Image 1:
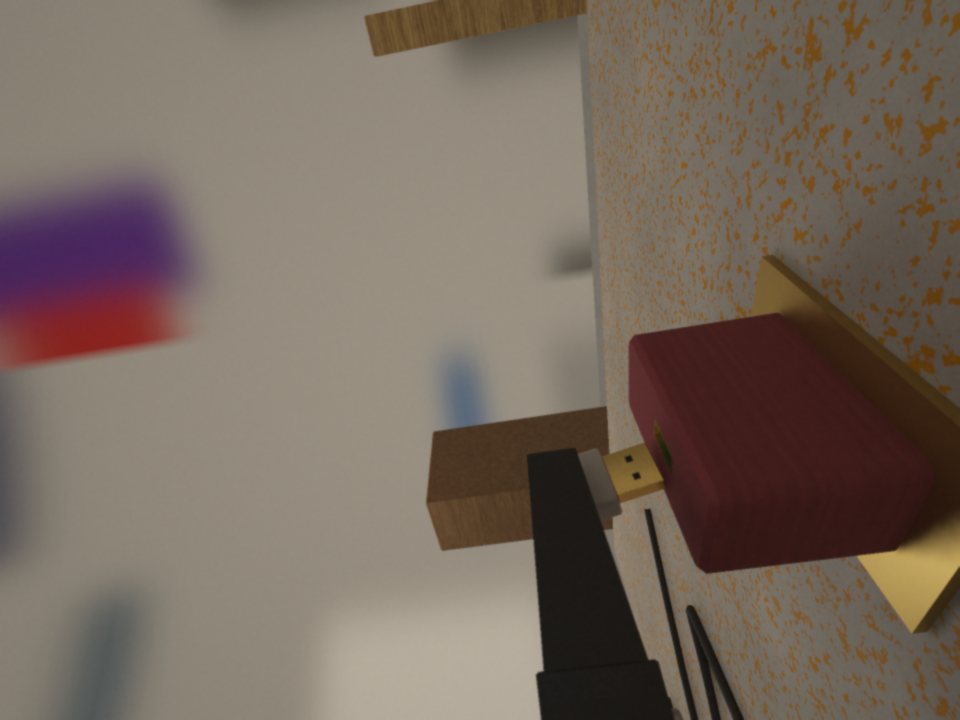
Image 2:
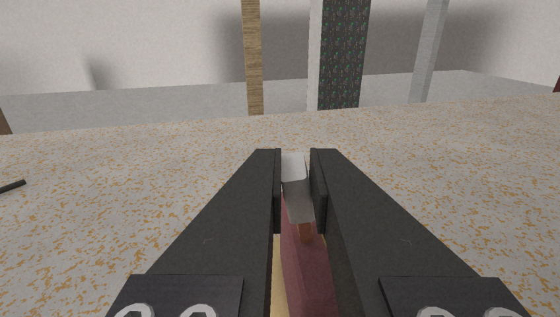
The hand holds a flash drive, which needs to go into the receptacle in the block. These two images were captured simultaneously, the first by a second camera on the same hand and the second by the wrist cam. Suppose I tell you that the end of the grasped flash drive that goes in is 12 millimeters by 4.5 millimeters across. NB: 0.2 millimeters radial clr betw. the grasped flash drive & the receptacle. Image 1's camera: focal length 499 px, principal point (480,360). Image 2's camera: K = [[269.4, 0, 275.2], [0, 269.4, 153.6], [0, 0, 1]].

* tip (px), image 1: (655,464)
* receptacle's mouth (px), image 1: (663,446)
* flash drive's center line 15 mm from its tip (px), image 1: (599,483)
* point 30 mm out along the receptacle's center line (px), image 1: (540,463)
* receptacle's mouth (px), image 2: (329,233)
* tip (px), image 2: (306,230)
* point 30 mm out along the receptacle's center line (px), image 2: (335,161)
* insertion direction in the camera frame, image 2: [0.02, 0.90, 0.44]
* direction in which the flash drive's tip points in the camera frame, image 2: [0.20, 0.83, 0.52]
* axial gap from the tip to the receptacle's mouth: 1.1 mm
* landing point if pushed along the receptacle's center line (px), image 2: (306,232)
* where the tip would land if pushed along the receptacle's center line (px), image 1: (659,464)

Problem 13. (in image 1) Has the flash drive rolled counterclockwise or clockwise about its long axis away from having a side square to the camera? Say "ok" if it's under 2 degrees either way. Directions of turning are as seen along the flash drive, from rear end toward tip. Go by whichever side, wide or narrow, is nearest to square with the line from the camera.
counterclockwise

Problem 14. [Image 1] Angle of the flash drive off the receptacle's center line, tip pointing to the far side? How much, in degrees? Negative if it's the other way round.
-6

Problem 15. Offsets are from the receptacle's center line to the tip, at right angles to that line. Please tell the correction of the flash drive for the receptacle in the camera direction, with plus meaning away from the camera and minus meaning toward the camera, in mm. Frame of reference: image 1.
-7.3 mm

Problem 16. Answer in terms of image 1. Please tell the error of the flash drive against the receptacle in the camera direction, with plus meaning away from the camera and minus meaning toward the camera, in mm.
+7.3 mm

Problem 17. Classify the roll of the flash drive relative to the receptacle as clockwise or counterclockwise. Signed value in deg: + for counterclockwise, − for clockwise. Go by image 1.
-8

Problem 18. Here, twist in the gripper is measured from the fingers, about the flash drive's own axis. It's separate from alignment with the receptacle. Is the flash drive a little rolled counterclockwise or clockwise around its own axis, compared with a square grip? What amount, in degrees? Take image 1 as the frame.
counterclockwise, 1 degree

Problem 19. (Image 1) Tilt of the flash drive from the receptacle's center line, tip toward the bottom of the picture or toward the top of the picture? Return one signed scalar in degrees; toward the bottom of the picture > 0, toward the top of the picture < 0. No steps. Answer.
-11

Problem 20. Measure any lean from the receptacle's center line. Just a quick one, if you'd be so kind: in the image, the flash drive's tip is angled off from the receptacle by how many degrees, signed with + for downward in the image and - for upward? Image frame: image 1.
-11°

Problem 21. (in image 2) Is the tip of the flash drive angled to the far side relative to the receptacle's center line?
yes
